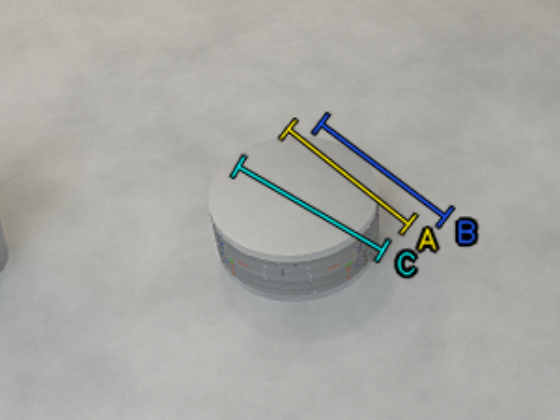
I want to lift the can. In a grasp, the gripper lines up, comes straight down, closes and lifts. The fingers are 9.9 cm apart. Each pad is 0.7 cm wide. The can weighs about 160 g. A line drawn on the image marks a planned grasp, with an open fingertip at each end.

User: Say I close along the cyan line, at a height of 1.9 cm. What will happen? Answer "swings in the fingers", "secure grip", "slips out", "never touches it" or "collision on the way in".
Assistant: secure grip
